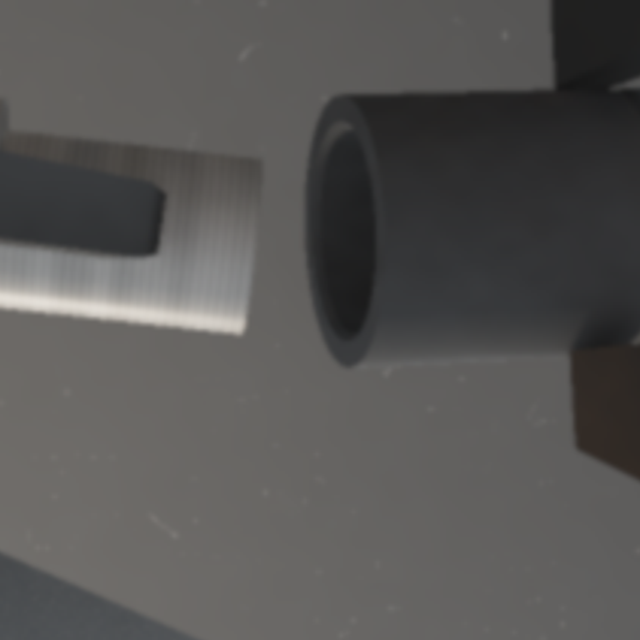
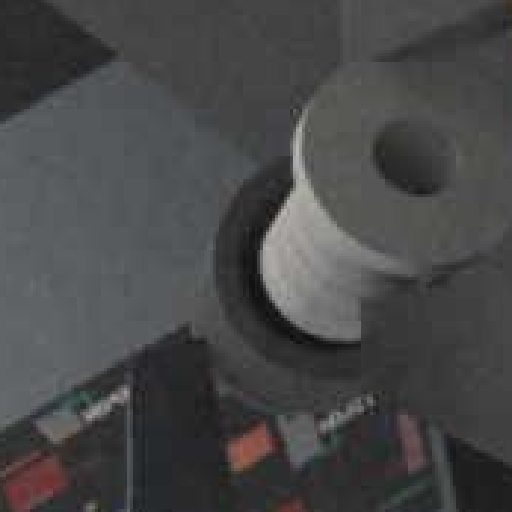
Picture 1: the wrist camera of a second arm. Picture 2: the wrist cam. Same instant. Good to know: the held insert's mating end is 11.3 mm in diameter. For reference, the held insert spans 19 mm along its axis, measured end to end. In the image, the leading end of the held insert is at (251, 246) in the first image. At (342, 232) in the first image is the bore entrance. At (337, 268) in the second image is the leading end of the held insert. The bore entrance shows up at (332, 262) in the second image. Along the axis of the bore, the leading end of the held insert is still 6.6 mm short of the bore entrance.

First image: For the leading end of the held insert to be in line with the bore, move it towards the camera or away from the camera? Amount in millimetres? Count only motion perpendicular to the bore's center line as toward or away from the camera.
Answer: 2 mm away

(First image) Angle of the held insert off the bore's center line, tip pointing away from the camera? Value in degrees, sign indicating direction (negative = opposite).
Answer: -12

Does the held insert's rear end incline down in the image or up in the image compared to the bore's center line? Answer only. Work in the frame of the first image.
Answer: up

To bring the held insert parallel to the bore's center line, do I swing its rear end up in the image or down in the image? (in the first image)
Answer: down
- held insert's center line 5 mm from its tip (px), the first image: (174, 237)
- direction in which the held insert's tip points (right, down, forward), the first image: [0.99, 0.11, 0.05]
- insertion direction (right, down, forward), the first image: [0.97, -0.06, 0.24]
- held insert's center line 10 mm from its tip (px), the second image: (377, 211)
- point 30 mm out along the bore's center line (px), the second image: (401, 172)
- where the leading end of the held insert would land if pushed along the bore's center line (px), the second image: (325, 284)
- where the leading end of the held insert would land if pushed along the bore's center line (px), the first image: (350, 242)
